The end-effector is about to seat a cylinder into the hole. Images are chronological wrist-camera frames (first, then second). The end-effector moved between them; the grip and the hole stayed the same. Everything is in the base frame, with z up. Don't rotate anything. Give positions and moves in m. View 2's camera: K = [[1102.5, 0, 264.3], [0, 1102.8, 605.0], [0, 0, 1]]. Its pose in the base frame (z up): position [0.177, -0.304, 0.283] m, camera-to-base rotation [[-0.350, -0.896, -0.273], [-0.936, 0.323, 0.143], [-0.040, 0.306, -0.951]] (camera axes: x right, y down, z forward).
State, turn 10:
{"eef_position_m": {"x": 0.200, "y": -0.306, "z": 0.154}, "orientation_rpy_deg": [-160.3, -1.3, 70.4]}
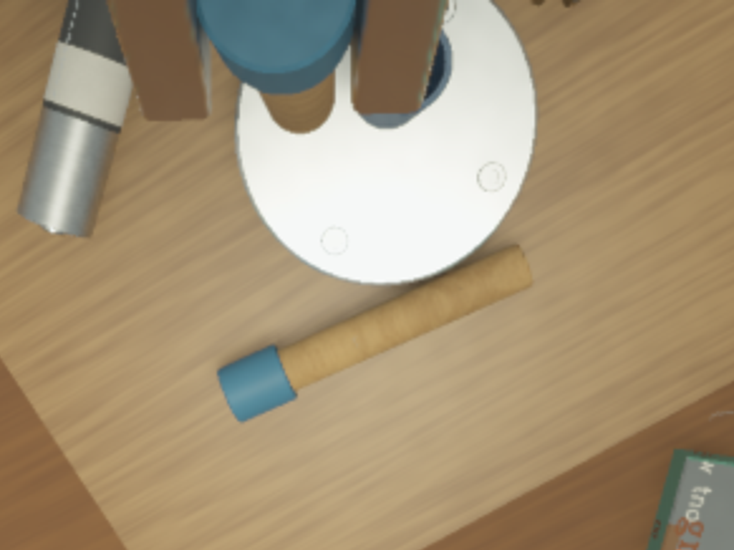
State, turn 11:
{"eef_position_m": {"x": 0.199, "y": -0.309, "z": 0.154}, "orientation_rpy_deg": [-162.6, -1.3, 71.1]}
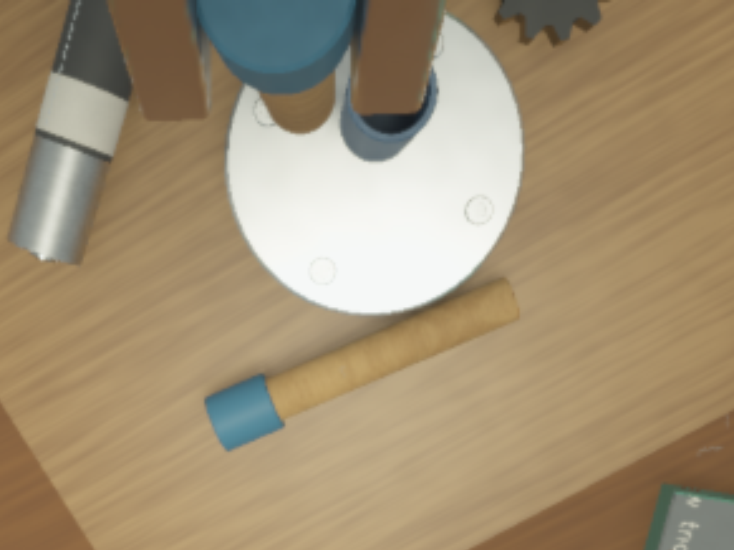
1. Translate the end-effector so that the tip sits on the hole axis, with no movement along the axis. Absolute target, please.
{"x": 0.198, "y": -0.326, "z": 0.154}
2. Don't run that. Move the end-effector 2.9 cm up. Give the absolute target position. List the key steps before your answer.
Now at {"x": 0.199, "y": -0.309, "z": 0.154}
Move by {"x": 0.000, "y": 0.000, "z": 0.029}
x: 0.199 + 0.000 = 0.199
y: -0.309 + 0.000 = -0.309
z: 0.154 + 0.029 = 0.183
=> {"x": 0.199, "y": -0.309, "z": 0.183}
